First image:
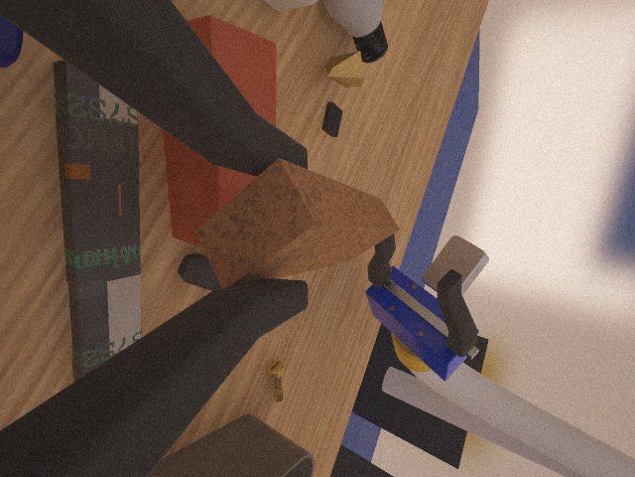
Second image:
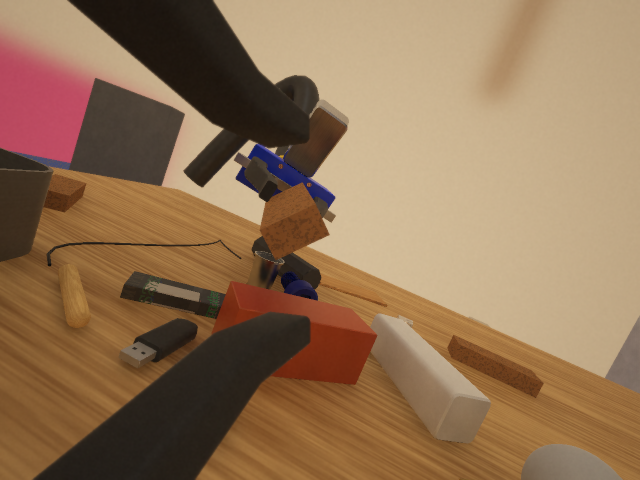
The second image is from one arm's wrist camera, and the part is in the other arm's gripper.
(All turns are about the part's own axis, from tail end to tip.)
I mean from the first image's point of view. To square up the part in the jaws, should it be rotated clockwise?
Yes
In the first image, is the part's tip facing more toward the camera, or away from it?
Away
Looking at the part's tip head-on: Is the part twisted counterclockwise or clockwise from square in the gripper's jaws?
Clockwise
